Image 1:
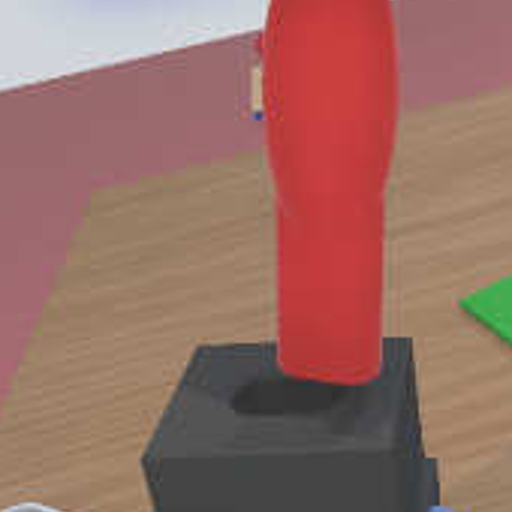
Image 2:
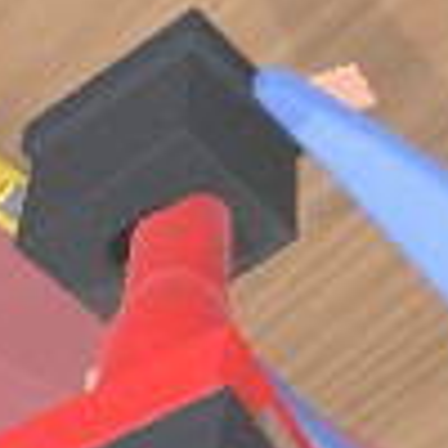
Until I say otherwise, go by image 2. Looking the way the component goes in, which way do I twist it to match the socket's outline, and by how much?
Counterclockwise, 12°
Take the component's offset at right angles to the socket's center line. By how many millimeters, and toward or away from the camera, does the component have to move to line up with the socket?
4.7 mm away from the camera.
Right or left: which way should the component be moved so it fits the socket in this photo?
left
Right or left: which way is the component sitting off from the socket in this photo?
right
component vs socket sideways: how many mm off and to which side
2.8 mm, right
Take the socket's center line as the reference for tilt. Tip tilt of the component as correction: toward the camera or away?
As correction, the tip should be tilted 9° toward the camera.
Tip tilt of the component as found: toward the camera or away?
As found, the tip is tilted 9° away from the camera.
